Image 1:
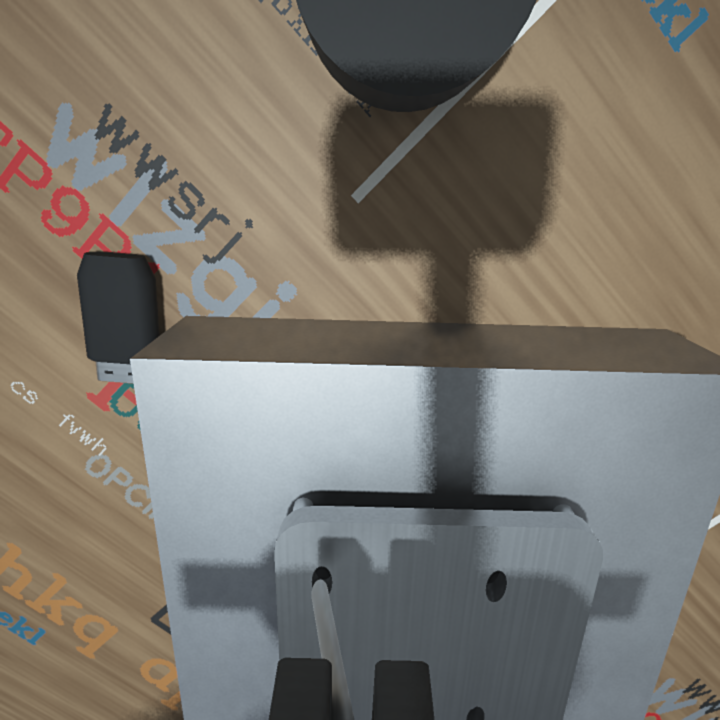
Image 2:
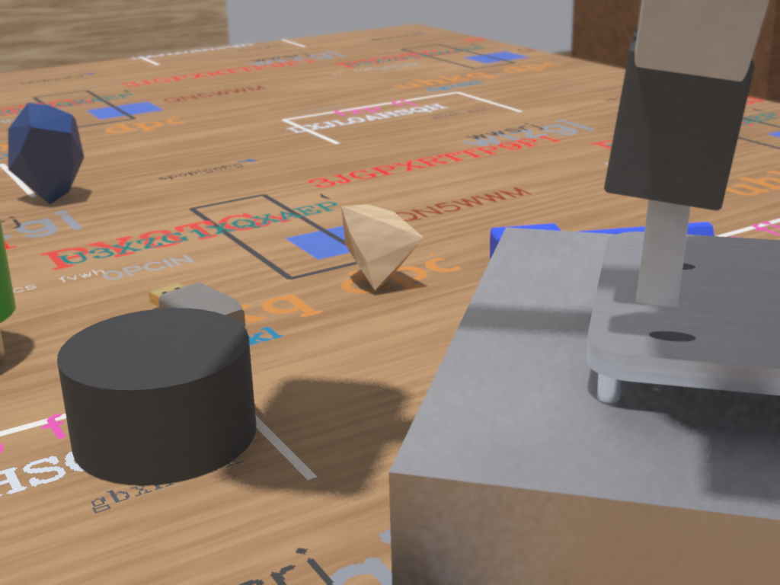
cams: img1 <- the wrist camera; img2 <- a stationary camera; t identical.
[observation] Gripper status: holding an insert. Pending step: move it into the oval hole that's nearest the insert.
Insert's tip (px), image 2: (656, 303)
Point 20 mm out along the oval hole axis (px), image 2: (679, 250)
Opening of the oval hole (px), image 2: (672, 336)
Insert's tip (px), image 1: (319, 594)

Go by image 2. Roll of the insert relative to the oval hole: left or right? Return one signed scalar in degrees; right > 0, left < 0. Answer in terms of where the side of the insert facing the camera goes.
0
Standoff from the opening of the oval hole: 0.74 cm
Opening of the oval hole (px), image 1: (322, 582)
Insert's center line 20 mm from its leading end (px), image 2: (668, 211)
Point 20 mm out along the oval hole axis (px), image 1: (314, 655)
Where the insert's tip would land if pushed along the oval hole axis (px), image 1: (322, 570)
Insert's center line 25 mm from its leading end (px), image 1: (339, 703)

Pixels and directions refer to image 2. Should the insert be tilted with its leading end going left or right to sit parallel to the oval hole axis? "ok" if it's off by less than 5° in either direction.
ok

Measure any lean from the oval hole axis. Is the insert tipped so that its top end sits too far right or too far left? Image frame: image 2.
right
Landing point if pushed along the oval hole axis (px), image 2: (654, 334)

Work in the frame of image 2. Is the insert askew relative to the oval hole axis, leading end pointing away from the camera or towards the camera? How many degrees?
Towards, 13°

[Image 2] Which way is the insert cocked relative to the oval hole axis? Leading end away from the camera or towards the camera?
Towards
